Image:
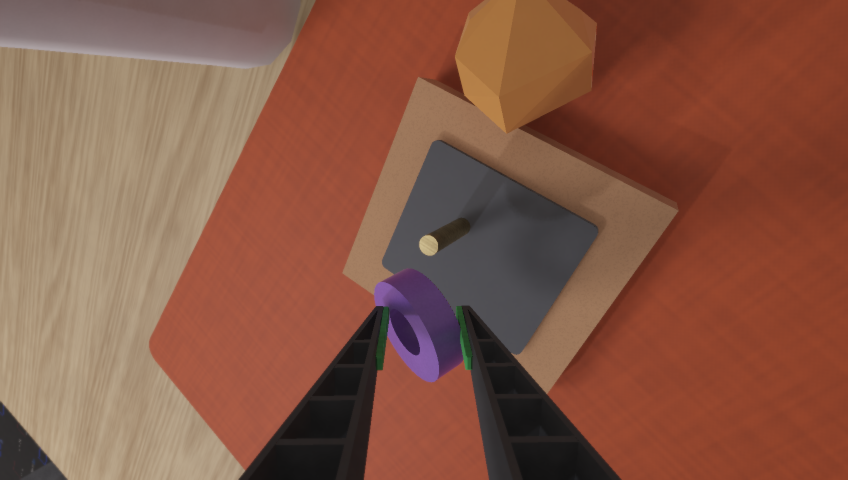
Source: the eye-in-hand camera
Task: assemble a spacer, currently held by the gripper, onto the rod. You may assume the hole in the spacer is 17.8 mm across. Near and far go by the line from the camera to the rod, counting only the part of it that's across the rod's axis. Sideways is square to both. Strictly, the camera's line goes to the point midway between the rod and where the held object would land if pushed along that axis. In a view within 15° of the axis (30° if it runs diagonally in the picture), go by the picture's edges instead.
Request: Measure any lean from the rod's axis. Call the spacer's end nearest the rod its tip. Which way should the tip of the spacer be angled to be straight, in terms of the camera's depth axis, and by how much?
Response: Away from the camera, 33.0°

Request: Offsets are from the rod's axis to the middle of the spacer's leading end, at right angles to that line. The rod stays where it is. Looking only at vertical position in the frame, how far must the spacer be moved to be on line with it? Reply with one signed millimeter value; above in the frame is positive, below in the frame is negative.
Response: +21.0 mm

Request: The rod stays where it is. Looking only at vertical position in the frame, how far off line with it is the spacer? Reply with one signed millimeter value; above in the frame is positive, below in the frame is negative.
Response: -21.0 mm
